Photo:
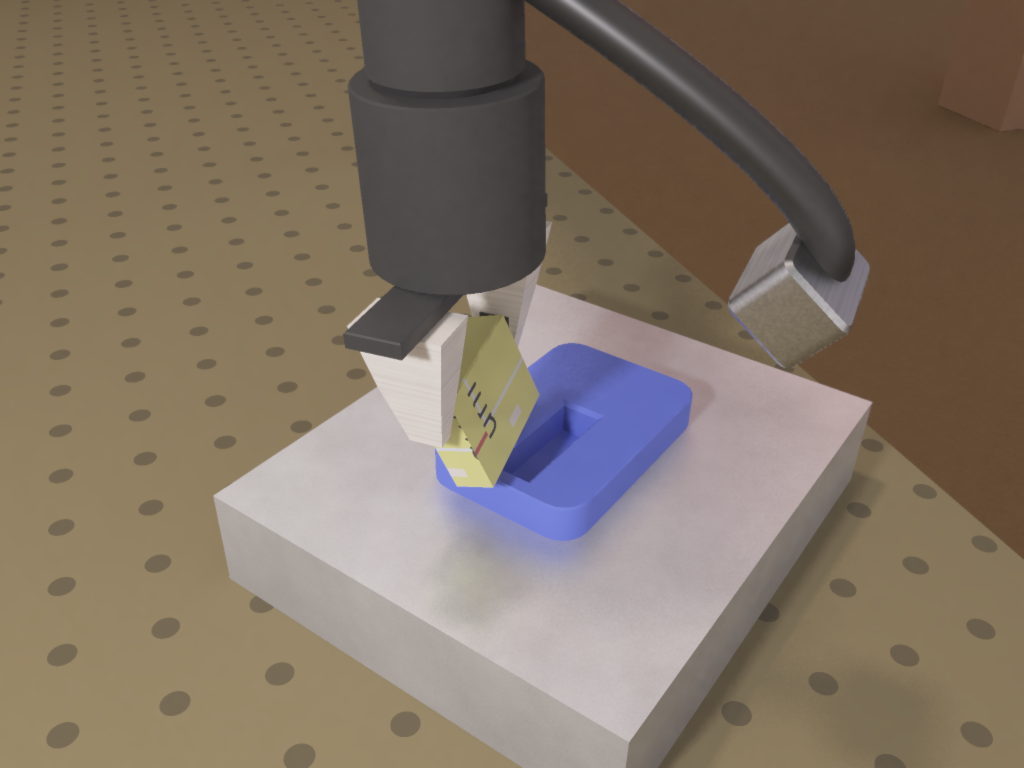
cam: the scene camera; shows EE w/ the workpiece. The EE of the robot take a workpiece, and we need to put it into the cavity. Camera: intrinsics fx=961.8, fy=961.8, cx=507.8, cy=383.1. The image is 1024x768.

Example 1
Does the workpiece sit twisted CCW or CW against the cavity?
It sits twisted 13° CCW.
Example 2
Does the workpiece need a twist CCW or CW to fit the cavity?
It needs a 13° twist CW.
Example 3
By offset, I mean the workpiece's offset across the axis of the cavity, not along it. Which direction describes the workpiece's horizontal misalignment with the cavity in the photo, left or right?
Left
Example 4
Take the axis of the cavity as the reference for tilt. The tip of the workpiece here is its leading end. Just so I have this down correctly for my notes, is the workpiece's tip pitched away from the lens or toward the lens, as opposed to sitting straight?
Away
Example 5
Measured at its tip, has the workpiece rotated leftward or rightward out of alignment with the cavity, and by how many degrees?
Rightward, 21°
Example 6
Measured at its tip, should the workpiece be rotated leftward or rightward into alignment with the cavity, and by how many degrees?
Leftward, 21°
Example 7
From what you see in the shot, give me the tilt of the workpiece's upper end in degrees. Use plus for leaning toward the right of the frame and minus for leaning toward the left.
-21°
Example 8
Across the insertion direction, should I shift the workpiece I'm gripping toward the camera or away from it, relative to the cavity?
I should shift it away from the camera.
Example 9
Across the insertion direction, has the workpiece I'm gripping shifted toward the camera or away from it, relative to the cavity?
It has shifted toward the camera.
